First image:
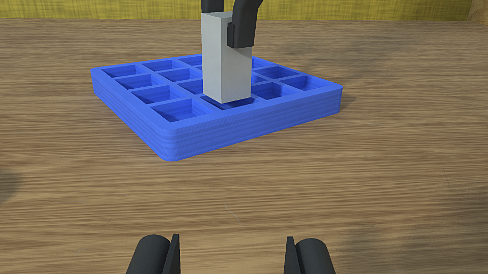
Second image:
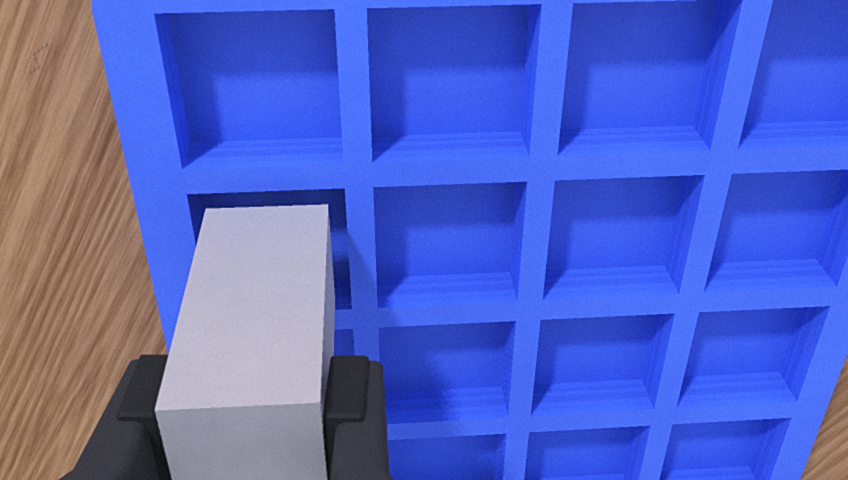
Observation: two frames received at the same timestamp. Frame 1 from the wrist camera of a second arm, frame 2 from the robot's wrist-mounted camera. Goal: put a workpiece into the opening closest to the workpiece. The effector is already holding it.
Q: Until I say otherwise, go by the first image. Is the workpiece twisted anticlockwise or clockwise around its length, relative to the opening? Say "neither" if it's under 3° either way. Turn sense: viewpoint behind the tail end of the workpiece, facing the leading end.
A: neither
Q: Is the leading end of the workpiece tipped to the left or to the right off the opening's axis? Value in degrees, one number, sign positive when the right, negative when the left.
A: 0
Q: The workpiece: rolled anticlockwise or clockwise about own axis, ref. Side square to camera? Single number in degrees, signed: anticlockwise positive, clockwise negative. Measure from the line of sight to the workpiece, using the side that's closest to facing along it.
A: 33
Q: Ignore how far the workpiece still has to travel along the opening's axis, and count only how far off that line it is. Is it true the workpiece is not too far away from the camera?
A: Yes
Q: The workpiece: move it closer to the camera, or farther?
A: Farther
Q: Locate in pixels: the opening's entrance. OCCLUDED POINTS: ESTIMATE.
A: (229, 99)
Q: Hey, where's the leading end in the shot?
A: (226, 95)
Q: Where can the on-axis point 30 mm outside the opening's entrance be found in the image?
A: (229, 58)
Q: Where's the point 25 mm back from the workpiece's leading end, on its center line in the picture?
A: (226, 61)
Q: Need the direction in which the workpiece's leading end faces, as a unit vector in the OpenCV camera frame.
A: [-0.02, 0.90, 0.44]
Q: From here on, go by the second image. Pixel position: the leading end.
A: (273, 255)
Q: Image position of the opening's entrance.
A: (273, 254)
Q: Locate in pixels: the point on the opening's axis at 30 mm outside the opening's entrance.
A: (263, 348)
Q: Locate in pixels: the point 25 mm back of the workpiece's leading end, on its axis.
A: (263, 333)
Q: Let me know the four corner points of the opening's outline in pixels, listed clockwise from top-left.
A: (186, 194), (344, 188), (351, 309), (208, 315)
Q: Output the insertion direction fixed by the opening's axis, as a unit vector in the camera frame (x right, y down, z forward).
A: [-0.08, -0.57, 0.82]
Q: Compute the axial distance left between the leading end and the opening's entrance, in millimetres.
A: 3.2
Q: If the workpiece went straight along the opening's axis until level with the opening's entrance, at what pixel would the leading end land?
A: (274, 246)
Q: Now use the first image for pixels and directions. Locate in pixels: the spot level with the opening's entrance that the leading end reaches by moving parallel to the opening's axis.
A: (226, 99)
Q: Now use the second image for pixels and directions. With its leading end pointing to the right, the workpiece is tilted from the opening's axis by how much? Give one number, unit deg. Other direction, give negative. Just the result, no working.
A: 0
